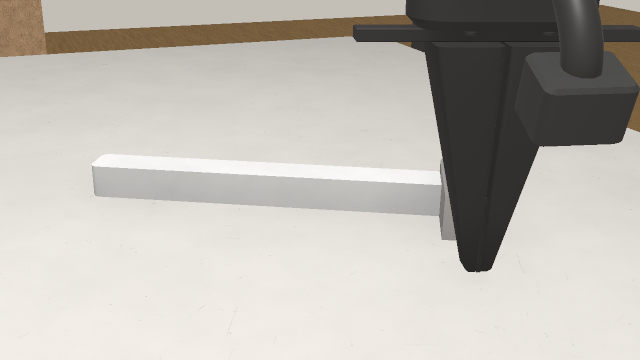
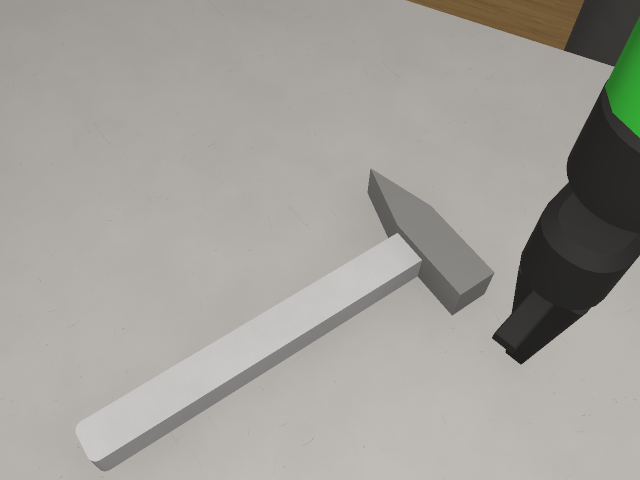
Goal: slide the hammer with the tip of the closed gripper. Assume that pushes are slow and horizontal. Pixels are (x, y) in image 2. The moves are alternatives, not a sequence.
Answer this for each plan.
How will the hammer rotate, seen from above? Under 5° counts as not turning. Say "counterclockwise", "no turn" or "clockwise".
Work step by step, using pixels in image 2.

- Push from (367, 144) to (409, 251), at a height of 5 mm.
Center of mass: (409, 256)
Looking along the push, its line passes 3 mm left of the center of mass.
The fingertip meets that side 53° from head-on, so it slides along it, and the force ends up right of the center of mass.
That turns it counterclockwise.
Answer: counterclockwise

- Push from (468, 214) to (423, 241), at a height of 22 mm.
Center of mass: (409, 256)
The line of the push goes through the center of mass.
That leaves almost no lever to turn it.
Answer: no turn

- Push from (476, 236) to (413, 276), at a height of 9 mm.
Center of mass: (409, 256)
Looking along the push, its line passes 10 mm left of the center of mass.
Pushing on the left turns it clockwise.
Answer: clockwise

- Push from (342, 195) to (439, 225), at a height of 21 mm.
Center of mass: (409, 256)
Looking along the push, its line passes 23 mm left of the center of mass.
Pushing on the left turns it clockwise.
Answer: clockwise

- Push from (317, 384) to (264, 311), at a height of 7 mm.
Center of mass: (409, 256)
Looking along the push, its line passes 91 mm left of the center of mass.
Pushing on the left turns it clockwise.
Answer: clockwise
